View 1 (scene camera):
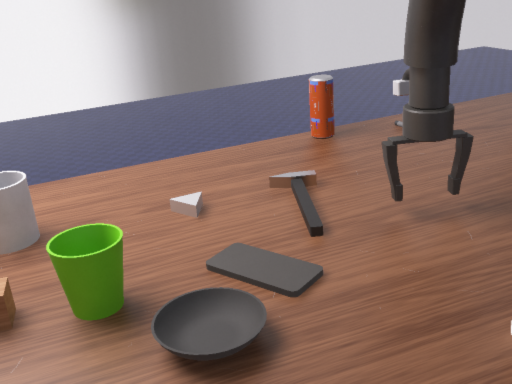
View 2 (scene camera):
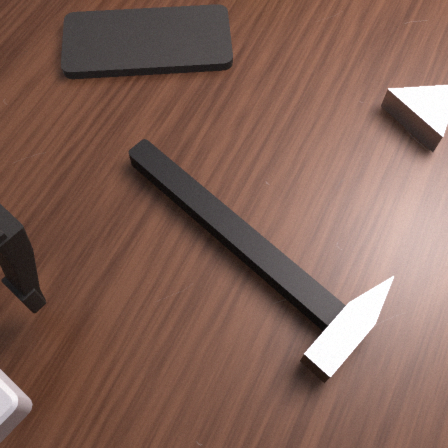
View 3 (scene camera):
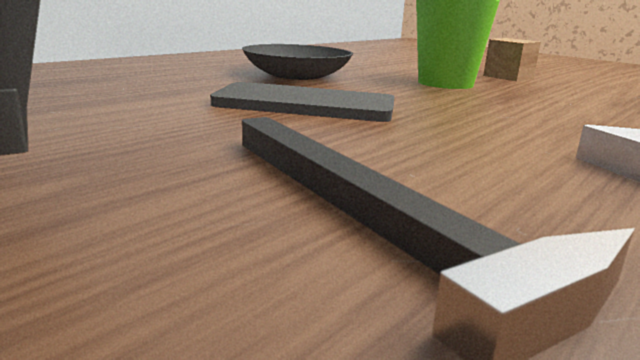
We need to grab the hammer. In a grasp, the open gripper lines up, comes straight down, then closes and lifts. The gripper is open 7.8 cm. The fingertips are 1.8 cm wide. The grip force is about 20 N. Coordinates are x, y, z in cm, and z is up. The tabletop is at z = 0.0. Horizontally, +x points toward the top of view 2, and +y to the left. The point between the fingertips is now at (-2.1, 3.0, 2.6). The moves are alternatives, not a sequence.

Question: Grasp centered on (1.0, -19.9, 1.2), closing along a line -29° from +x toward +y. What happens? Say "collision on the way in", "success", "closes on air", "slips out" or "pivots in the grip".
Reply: collision on the way in

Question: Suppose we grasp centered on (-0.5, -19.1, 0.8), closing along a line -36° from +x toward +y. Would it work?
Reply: Yes

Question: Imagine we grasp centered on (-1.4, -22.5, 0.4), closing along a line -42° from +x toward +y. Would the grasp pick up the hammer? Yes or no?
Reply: No

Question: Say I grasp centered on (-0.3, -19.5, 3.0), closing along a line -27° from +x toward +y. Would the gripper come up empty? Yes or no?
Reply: Yes

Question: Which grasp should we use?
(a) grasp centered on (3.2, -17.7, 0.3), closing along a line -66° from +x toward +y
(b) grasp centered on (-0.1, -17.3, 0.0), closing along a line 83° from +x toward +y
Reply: (a)

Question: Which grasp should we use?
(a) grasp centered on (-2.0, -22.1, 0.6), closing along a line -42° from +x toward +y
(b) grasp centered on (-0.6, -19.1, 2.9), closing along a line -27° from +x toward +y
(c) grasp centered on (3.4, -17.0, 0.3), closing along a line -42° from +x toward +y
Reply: (c)

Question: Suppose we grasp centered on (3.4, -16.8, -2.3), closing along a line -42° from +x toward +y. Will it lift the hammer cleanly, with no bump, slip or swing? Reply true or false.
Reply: false
